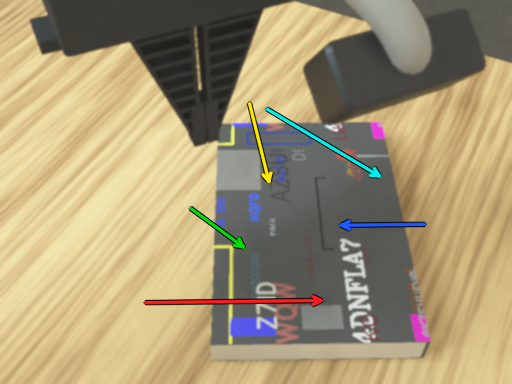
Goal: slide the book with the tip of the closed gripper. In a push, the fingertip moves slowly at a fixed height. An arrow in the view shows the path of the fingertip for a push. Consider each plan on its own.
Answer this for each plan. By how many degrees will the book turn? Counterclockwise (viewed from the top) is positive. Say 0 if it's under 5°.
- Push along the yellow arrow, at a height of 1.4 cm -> 10
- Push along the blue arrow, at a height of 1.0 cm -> 0
